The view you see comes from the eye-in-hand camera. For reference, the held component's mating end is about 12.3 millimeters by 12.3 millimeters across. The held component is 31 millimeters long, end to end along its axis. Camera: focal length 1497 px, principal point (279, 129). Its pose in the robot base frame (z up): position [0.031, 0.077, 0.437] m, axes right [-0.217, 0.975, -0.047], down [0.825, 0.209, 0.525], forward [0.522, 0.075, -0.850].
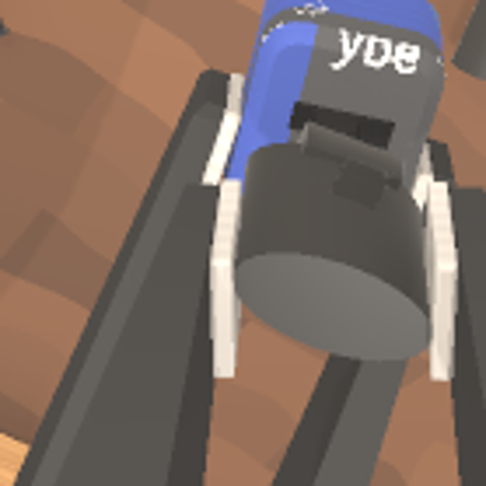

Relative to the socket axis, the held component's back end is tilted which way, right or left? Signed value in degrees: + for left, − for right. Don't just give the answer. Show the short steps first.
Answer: Leading end at (334, 169)
30 mm back along its center line: (332, 303)
If it were straight, that would be at (328, 324)
The difference has a component of 3.5 px right
At about 9.37 px/mm, that's 3.5 / 9.37 = 0.4 mm
Its back end leans asin(0.4 / 30) = 1° that way, so its leading end points left
Answer: -1
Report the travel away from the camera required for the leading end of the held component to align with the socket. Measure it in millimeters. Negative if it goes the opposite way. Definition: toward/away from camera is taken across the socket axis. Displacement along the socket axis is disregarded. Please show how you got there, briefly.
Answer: Leading end at (334, 169), socket at (333, 153)
Gap along the axis ≈ 3.9 mm
Pushed straight in, it lands at (334, 152)
Its miss has a component of 1.3 px towards the camera
Scale that way ≈ 6.63 px/mm
Offset = 1.3 / 6.63 = 0.2 mm
Answer: +0.2
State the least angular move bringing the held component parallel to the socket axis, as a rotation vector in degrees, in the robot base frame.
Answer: [0, 5, 0]
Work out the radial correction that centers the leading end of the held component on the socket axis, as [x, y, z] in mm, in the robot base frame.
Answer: [0.2, -0.1, 0.0]
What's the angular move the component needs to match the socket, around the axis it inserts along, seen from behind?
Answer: 10 degrees counterclockwise
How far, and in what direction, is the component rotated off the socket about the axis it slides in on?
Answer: 10 degrees clockwise
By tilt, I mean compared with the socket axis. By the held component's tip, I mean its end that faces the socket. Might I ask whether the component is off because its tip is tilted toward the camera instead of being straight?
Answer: No
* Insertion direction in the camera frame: [0.05, -0.53, 0.84]
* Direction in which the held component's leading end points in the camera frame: [0.04, -0.45, 0.89]
